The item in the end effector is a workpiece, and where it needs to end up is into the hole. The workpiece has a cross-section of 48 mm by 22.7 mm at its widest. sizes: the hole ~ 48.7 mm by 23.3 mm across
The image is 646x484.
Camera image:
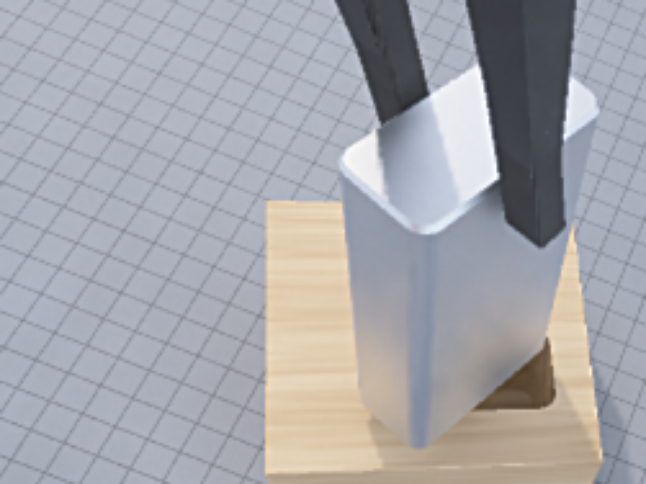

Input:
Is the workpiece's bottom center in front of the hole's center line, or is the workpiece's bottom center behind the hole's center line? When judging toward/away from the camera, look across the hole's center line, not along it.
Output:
In front
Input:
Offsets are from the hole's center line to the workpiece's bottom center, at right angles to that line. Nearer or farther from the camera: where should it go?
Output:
farther
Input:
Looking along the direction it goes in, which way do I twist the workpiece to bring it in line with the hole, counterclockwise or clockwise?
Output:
Twist it 42° clockwise.
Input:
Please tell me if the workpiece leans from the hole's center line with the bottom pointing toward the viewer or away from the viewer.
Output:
Toward
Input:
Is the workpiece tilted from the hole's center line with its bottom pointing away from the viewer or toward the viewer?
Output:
Toward
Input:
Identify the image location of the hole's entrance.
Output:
(459, 369)
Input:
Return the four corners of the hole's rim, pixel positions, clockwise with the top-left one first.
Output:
(360, 330), (548, 328), (557, 408), (363, 413)
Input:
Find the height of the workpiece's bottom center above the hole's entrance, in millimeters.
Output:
3 mm
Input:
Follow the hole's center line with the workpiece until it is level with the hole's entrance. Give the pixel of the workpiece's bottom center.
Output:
(454, 374)
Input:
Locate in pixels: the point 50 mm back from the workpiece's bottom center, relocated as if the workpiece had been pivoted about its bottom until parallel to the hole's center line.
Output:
(465, 256)
